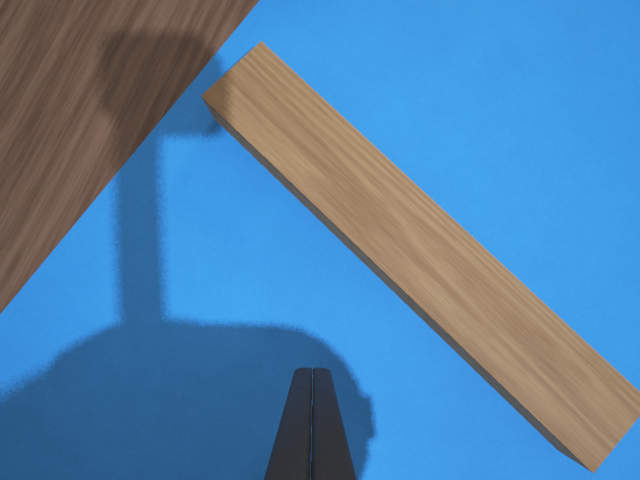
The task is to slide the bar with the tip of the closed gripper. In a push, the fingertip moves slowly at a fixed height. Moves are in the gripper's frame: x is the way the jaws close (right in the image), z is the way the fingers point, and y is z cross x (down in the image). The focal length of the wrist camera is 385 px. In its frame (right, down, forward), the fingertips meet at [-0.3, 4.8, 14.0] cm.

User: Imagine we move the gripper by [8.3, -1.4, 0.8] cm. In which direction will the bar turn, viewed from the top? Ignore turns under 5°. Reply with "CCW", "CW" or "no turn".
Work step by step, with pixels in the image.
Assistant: The push goes from [312, 373] to [535, 332].
In the image, it goes mostly right.
The center of mass is at [409, 245].
The push's line passes below the center of mass.
Pushing right, below the center of mass, turns it counterclockwise.
Answer: CCW
